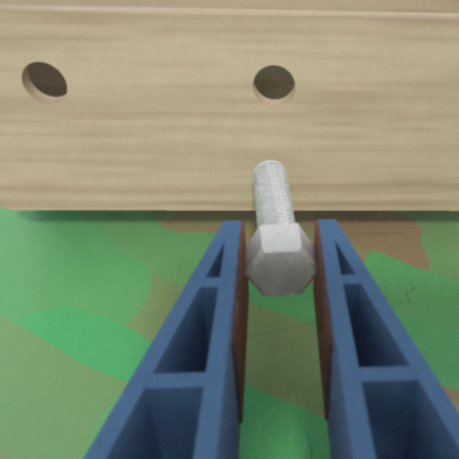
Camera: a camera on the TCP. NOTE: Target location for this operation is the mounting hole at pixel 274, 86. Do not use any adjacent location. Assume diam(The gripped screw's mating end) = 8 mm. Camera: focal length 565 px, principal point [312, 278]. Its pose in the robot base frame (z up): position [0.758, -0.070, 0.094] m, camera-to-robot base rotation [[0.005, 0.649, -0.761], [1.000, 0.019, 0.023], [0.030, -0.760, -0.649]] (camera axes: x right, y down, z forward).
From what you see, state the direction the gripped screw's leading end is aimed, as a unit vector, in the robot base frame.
[-0.99, -0.12, 0.03]
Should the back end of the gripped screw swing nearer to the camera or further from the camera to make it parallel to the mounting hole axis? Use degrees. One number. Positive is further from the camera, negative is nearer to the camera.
-1
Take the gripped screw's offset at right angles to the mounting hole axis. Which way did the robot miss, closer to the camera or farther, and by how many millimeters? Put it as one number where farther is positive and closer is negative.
+18.2 mm
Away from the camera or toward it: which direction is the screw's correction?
Toward the camera.
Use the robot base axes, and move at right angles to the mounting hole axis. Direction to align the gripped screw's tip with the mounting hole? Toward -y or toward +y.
+y
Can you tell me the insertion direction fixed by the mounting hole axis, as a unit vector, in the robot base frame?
[-1.00, -0.04, 0.00]
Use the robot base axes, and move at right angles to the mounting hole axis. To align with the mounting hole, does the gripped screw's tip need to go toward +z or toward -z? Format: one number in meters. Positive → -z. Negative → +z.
-0.0182
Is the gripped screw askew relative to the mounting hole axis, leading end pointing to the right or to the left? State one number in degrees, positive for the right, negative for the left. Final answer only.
-5
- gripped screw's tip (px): [270, 174]
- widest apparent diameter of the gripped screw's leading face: 33 px
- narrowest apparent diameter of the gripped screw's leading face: 28 px
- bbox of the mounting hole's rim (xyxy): [253, 65, 295, 106]
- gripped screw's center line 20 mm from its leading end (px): [276, 225]
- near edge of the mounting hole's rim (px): [274, 65]
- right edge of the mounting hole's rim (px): [295, 87]
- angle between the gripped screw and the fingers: 6°
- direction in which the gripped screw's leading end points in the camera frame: [-0.12, -0.67, 0.73]
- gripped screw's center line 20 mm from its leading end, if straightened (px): [268, 223]
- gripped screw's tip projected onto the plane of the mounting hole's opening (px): [270, 160]
